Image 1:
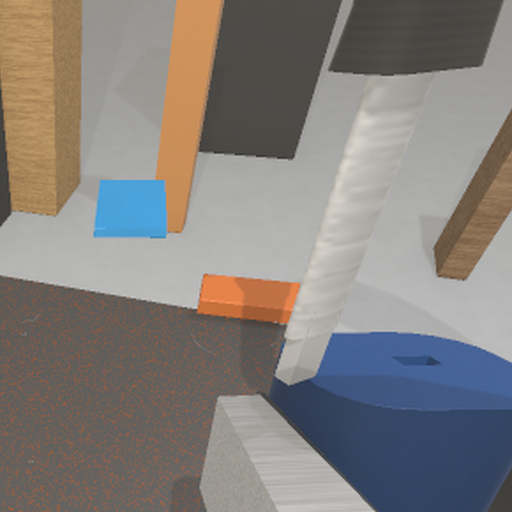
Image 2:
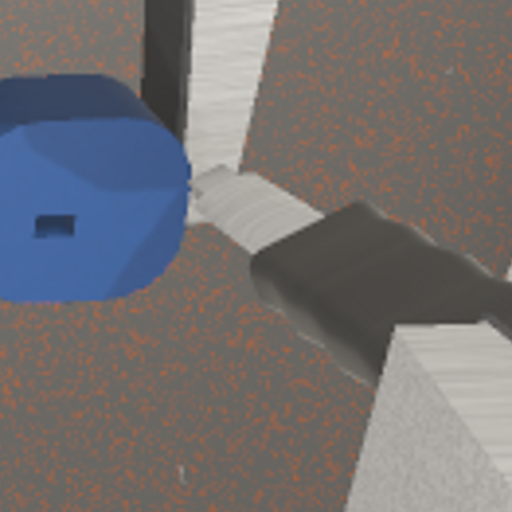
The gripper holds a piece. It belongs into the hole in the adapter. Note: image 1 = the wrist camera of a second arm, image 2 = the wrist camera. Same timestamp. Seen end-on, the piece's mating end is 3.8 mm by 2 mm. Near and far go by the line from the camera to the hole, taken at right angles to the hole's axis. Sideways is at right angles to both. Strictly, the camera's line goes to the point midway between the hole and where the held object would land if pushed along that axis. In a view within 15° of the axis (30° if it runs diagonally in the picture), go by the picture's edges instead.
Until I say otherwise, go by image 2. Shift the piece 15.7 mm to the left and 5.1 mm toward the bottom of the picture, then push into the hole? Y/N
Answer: No. Tilt the piece's back end 8 degrees toward the bottom of the picture, pivoting on its tip. Roll it 26 degrees clockwise, as seen from its back end. Then make that move, and guide it straight in.
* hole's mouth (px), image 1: (416, 360)
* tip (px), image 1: (294, 376)
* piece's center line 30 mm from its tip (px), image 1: (420, 22)
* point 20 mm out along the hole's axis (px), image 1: (495, 164)
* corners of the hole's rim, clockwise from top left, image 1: (391, 356), (429, 356), (443, 364), (404, 365)
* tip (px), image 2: (207, 180)
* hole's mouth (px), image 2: (54, 226)
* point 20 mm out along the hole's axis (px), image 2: (100, 310)
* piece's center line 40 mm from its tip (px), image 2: (390, 304)
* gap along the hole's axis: 0.4 mm
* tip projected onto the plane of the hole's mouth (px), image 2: (206, 178)
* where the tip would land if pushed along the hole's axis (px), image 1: (293, 379)
